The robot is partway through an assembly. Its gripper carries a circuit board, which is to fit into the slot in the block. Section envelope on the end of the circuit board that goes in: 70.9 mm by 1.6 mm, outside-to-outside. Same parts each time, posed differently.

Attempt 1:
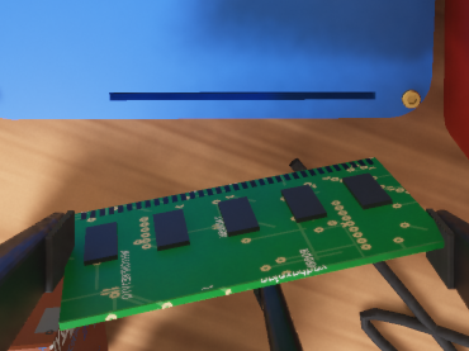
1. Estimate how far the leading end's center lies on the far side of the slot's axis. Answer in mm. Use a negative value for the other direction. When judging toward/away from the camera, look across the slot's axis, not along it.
12.3

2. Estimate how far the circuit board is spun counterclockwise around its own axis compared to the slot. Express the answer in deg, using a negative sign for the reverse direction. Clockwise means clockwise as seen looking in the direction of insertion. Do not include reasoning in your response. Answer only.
6.5

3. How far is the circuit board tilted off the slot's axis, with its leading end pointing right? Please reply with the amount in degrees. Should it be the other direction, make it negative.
-10.5

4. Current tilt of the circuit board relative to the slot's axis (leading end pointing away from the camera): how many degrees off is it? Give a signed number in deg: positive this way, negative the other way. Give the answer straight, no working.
0.6
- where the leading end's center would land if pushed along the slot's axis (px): (232, 139)
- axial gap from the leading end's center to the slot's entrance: 31.6 mm

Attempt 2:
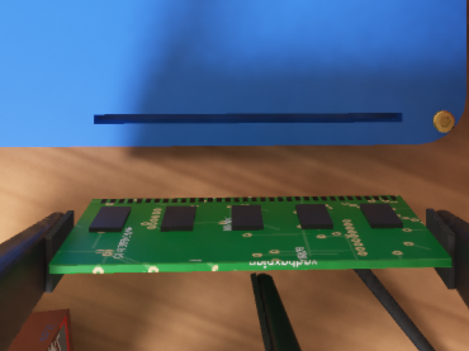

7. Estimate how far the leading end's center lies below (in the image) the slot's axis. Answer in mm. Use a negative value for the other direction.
18.8

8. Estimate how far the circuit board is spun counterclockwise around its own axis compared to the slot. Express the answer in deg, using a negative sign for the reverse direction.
0.0

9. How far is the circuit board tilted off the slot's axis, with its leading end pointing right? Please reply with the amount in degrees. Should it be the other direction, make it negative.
-0.9

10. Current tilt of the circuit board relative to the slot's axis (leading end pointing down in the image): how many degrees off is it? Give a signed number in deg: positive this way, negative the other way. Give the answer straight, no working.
-0.4
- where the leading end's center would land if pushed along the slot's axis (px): (247, 199)

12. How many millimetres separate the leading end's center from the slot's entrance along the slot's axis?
Can't tell exactly from nearly end-on: probably 0 to 14 mm. A side view would help.

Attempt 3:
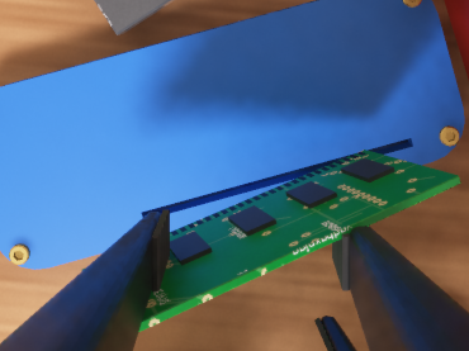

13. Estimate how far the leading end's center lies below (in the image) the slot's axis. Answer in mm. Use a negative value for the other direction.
2.0

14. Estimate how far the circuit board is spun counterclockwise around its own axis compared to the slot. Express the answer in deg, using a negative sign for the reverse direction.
2.9

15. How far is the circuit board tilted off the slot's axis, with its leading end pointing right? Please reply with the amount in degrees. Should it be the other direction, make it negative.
-17.2

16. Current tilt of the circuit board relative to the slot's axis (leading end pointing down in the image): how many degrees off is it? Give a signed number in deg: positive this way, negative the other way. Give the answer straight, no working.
4.1
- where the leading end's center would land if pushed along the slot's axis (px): (234, 187)

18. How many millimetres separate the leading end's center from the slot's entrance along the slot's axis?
Can't tell exactly from nearly end-on: probably 13 to 34 mm. A side view would help.

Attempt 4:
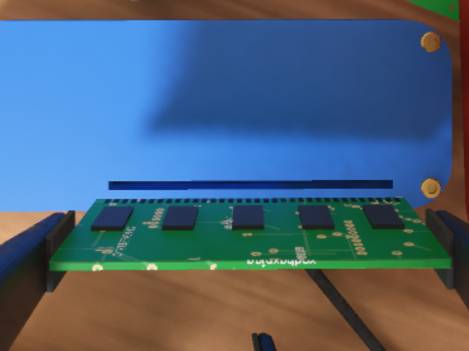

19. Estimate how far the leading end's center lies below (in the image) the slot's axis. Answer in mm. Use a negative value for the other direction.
0.0

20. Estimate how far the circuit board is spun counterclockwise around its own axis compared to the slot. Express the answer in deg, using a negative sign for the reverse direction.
0.0

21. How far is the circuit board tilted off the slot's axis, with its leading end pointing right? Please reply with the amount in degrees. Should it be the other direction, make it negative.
0.0

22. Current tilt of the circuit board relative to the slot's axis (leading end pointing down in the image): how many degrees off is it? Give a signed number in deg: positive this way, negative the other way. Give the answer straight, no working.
0.0
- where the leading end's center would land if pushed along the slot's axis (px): (250, 184)

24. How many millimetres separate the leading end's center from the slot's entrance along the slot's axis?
Can't tell exactly from nearly end-on: probably 9 to 30 mm. A side view would help.

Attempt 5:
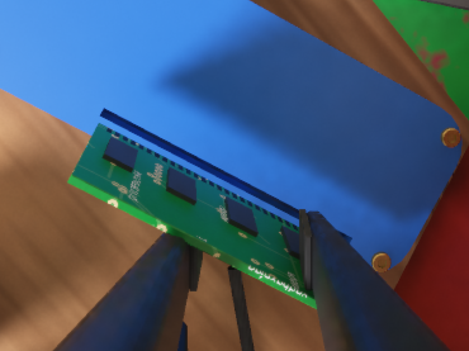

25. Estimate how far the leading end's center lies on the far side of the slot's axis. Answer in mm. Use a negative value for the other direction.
0.0

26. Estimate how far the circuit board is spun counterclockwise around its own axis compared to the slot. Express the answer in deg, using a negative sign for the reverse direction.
0.0

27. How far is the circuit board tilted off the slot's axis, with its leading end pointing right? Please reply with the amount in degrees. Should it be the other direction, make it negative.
0.3

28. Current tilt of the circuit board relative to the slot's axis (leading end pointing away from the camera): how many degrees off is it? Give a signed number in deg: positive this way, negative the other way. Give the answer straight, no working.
0.3
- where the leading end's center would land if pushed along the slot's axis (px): (230, 178)
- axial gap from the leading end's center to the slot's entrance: 14.9 mm

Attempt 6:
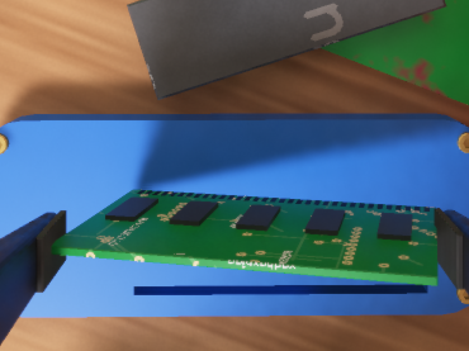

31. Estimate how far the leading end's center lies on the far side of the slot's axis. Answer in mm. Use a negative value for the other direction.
-24.2

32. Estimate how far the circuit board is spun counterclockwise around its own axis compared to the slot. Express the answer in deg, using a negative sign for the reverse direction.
0.1

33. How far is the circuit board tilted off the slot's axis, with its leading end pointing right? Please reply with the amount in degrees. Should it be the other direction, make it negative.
13.4

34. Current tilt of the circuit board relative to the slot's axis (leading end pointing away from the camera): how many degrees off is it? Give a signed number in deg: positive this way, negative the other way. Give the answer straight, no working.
1.6
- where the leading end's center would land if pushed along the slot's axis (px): (276, 190)
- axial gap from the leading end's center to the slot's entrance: 9.2 mm

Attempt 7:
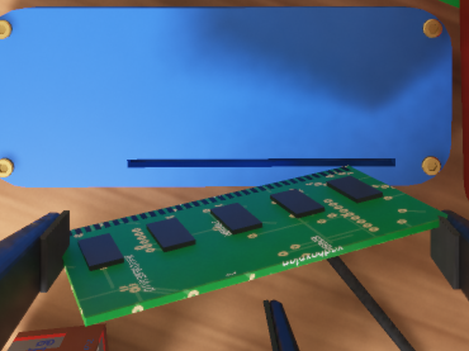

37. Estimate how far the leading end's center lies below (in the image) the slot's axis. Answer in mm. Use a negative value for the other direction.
1.3

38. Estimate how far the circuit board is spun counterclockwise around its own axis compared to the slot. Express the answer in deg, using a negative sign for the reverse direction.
6.1

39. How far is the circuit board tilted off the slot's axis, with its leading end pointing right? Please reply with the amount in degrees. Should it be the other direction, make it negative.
-21.3

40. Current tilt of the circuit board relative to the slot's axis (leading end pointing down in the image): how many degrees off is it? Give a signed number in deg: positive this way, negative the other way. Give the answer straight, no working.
-0.1
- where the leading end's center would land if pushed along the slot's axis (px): (217, 167)

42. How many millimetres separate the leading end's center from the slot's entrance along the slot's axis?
Can't tell exactly from nearly end-on: probably 22 to 44 mm. A side view would help.

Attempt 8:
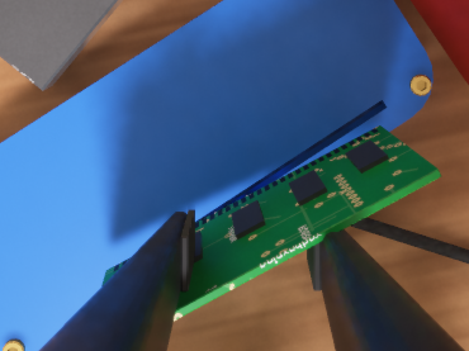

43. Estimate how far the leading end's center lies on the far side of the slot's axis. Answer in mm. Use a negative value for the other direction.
1.6

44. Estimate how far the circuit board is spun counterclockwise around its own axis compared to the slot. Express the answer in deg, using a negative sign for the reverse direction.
-5.9

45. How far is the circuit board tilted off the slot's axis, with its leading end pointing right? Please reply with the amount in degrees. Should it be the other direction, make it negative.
-2.7

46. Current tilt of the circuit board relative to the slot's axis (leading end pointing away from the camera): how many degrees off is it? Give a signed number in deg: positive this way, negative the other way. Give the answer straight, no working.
-1.1
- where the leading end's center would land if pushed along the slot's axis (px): (246, 194)

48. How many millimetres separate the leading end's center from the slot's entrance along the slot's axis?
Can't tell exactly from nearly end-on: probably 0 to 18 mm. A side view would help.
